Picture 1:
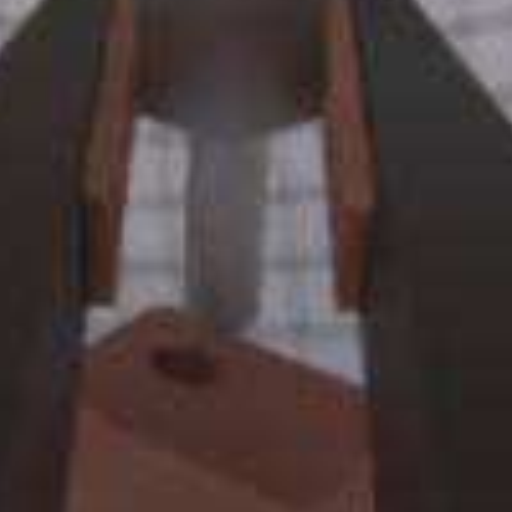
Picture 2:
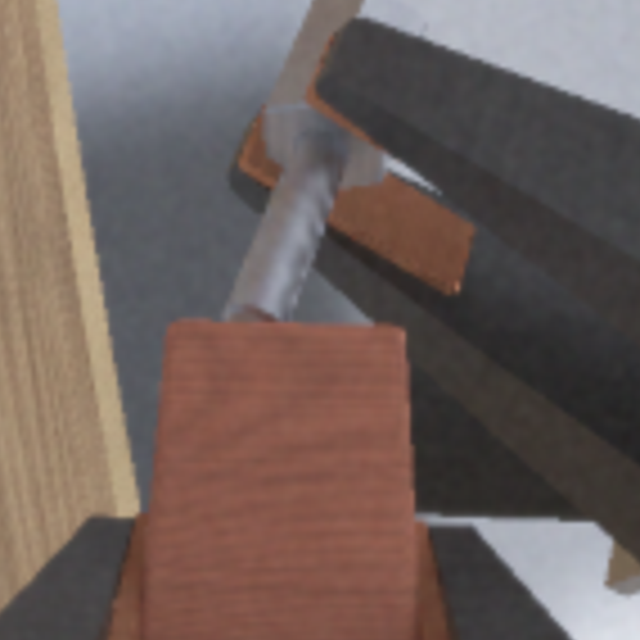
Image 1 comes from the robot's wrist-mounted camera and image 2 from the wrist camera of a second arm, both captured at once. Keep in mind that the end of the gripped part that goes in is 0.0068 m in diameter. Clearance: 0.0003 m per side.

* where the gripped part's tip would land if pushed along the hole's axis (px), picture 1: [207, 366]
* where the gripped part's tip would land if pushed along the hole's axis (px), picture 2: [249, 375]
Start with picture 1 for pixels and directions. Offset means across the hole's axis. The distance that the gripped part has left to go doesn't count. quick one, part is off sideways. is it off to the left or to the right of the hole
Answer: to the right
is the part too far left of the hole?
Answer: no
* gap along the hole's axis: 0.60 cm
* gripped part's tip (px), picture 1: [222, 315]
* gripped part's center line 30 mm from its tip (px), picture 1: [230, 53]
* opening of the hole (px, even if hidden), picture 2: [256, 366]
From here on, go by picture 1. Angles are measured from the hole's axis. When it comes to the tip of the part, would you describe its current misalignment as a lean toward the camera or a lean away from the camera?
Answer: Away
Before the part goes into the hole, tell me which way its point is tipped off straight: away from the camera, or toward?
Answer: Away
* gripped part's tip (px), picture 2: [251, 328]
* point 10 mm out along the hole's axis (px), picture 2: [259, 289]
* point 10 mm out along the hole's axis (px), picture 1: [212, 275]
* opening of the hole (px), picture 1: [187, 362]
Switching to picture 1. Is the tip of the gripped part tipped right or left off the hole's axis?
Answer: right
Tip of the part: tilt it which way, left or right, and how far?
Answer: 10° to the left
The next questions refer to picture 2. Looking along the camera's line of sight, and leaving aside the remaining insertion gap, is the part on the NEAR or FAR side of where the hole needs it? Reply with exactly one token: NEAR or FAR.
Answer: FAR
